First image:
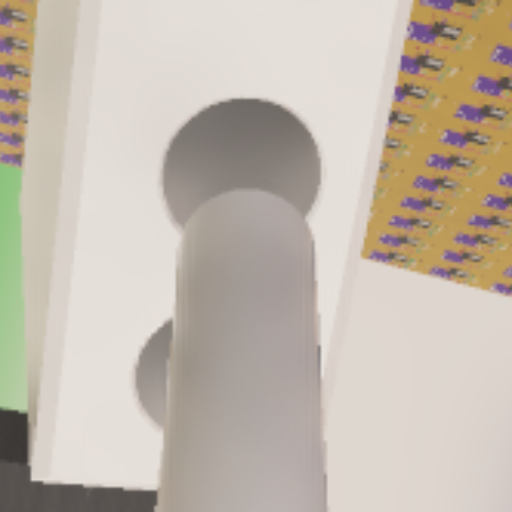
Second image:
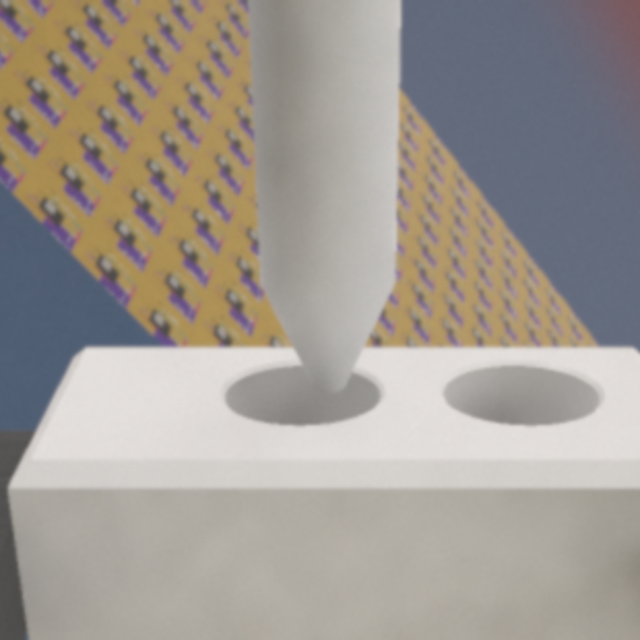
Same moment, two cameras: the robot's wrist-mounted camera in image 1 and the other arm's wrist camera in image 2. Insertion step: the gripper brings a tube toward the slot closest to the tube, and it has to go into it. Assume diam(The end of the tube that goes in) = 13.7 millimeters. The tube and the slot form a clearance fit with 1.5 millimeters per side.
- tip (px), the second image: (329, 385)

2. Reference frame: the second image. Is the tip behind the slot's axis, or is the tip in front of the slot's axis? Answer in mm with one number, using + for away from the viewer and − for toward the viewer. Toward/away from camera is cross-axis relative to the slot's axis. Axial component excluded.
0.9

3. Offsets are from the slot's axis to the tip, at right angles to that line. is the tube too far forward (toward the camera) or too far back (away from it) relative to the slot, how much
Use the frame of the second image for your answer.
too far back, 0.9 mm
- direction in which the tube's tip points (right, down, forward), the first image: [0.03, -0.61, 0.79]
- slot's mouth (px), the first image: (242, 178)
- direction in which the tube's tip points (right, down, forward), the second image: [0.00, 0.83, 0.56]
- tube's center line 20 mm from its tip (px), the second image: (326, 207)
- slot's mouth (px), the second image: (302, 391)

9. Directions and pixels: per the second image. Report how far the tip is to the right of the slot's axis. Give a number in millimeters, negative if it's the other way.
2.8

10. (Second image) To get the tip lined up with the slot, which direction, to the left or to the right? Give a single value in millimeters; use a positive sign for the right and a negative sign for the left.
-2.8
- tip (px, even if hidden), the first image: (247, 206)
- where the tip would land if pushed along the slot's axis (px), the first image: (247, 204)
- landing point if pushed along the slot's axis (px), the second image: (329, 387)
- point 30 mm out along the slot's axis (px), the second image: (296, 103)

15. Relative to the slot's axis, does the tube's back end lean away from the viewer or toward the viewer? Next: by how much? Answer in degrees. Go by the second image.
6 degrees toward
